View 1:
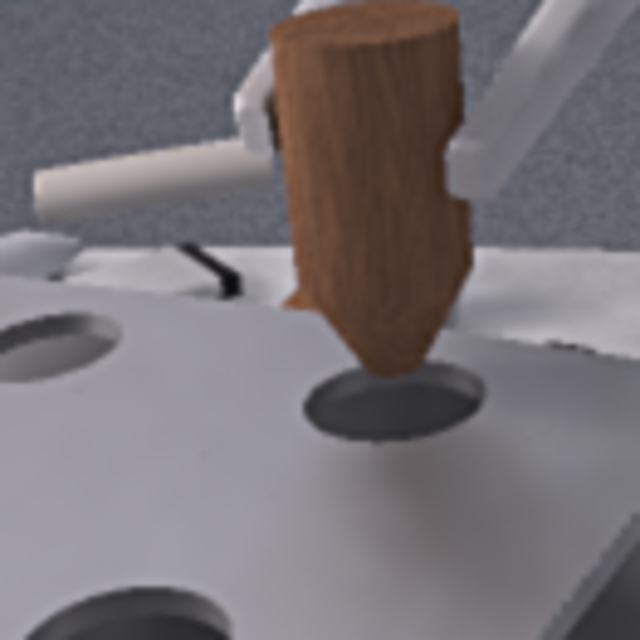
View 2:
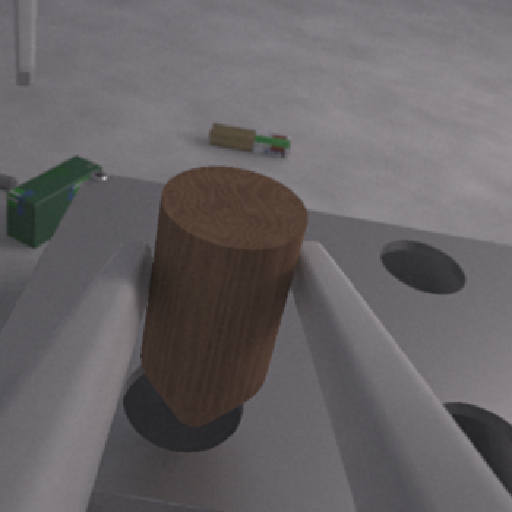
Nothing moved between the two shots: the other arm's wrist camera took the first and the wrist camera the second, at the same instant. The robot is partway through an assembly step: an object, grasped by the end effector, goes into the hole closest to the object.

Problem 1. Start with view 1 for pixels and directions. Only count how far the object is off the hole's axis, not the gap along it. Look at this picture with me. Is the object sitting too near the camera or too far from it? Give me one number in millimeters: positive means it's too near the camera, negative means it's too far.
-6.3 mm
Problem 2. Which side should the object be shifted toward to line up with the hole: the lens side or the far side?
the lens side
